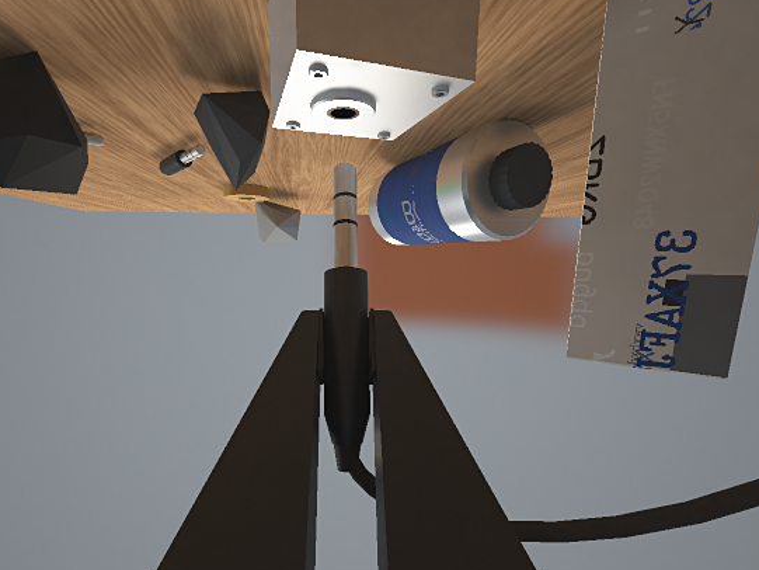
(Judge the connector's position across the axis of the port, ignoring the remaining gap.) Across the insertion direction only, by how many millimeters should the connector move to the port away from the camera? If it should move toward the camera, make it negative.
-1.7 mm

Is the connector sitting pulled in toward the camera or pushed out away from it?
Pushed out away from the camera, 1.7 mm.

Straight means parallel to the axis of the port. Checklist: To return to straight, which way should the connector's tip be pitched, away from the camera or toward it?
The tip should be pitched 20° toward the camera.

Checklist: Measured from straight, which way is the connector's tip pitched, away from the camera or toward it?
The tip is pitched 20° away from the camera.

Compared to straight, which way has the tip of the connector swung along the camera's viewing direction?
Away from the camera
